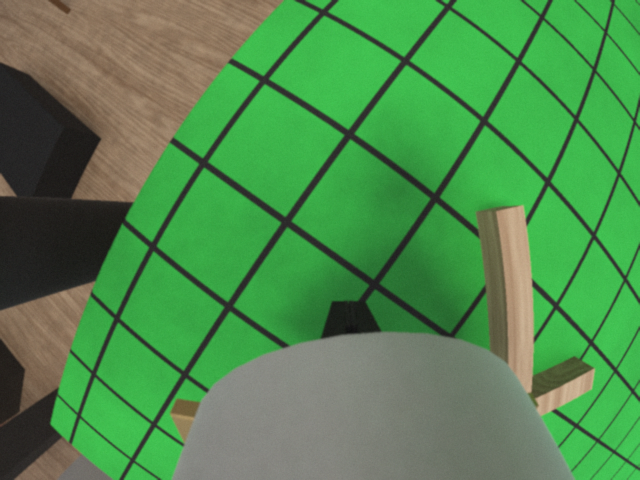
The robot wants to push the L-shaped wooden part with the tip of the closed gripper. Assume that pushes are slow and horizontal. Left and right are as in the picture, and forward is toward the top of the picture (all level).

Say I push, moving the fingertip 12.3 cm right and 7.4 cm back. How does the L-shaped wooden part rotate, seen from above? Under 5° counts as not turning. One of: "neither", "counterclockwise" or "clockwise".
counterclockwise

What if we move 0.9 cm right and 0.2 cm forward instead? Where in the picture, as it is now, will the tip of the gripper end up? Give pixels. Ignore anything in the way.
[369, 301]
